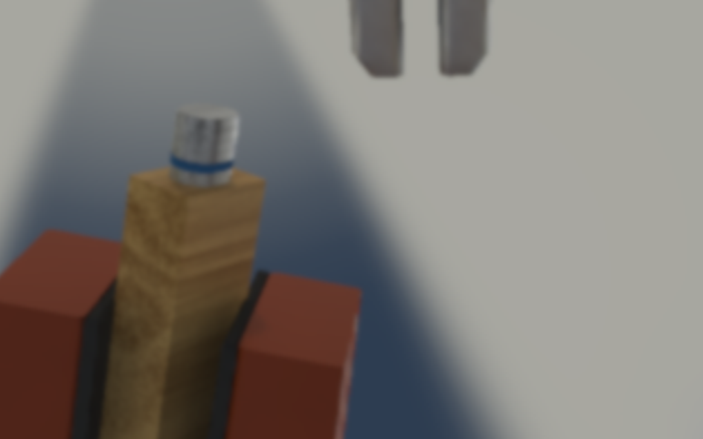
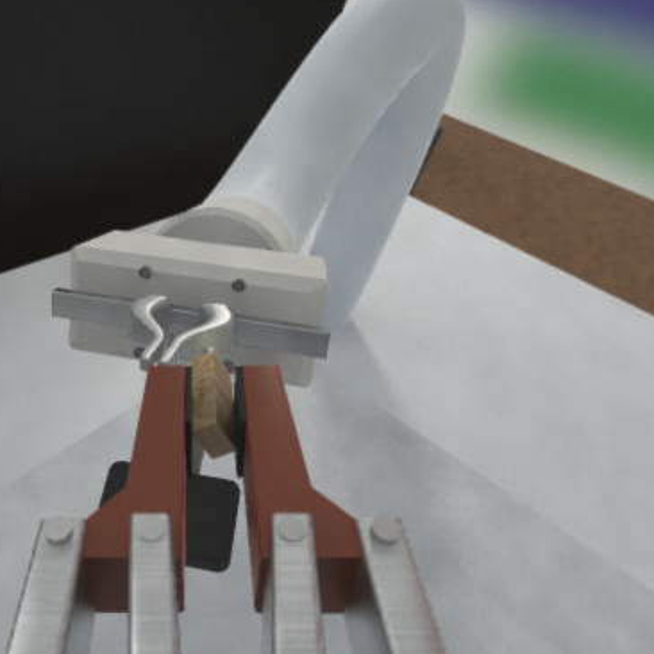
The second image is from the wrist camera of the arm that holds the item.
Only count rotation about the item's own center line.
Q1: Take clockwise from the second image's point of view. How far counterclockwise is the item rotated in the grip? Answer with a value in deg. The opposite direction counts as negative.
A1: 28
